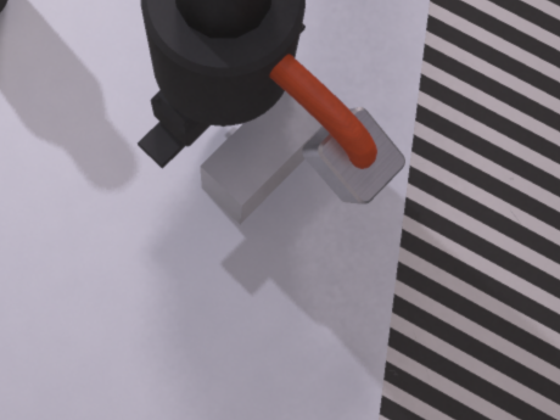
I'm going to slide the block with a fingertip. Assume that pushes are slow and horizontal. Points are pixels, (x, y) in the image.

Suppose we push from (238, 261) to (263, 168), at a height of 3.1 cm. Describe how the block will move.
It slides, and turns clockwise by about 20° (seen from above).
